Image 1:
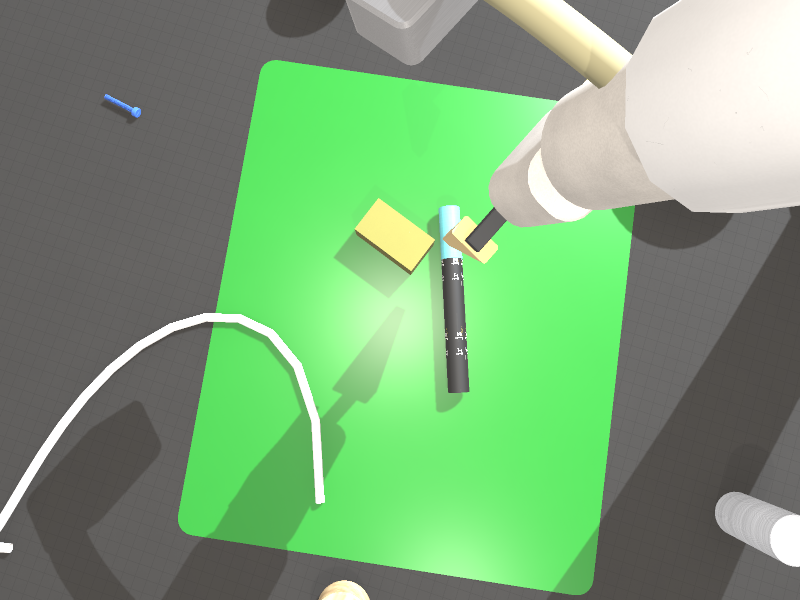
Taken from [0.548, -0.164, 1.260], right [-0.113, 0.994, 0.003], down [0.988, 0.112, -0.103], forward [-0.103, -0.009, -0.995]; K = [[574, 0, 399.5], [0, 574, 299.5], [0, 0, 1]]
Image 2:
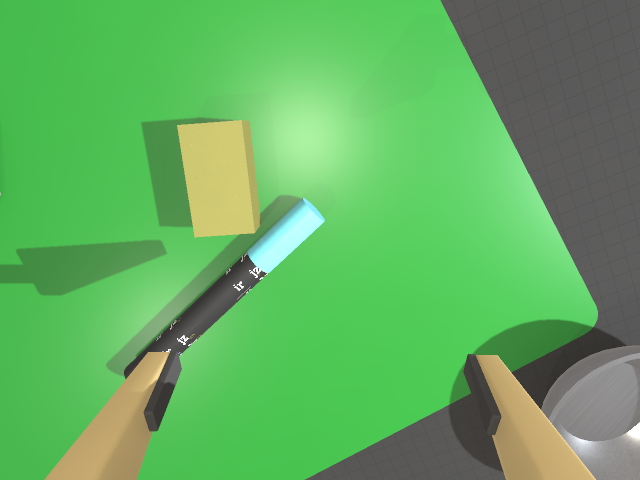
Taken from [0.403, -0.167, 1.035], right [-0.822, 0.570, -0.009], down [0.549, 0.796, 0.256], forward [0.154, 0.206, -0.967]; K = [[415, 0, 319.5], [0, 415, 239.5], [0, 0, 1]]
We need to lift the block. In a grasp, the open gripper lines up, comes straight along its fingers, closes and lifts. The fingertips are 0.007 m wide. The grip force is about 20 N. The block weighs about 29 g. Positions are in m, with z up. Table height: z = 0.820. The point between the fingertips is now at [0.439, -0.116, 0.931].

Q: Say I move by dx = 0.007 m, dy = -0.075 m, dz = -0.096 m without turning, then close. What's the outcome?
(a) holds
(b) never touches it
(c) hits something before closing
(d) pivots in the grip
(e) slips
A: a

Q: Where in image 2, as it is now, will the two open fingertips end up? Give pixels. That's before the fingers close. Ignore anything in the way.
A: [136, 140] and [306, 141]
